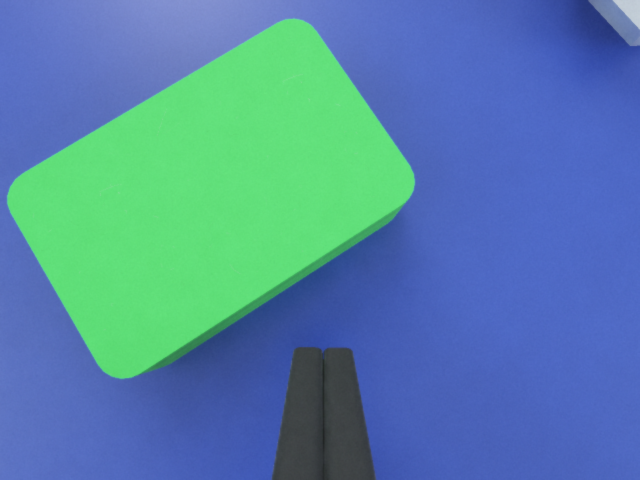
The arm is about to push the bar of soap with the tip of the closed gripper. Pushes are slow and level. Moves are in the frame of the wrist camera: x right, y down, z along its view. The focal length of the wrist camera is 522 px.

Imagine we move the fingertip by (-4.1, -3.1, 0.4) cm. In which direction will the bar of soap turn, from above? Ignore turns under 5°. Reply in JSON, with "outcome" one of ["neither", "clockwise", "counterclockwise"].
{"outcome": "clockwise"}
